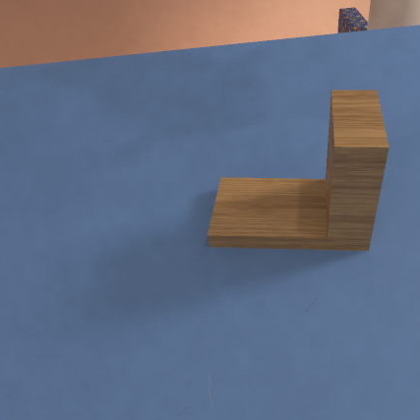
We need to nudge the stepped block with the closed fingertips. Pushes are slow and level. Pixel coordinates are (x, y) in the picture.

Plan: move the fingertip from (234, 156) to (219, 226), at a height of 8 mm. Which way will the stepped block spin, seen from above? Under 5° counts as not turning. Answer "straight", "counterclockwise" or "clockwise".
counterclockwise
